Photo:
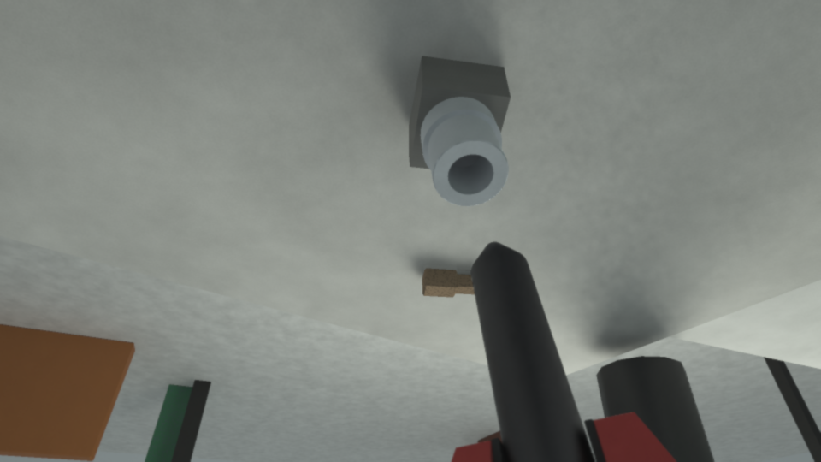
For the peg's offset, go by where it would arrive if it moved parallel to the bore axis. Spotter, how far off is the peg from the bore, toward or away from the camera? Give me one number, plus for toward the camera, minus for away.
-4.2 mm
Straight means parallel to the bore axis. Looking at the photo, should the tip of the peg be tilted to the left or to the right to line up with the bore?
To the left.
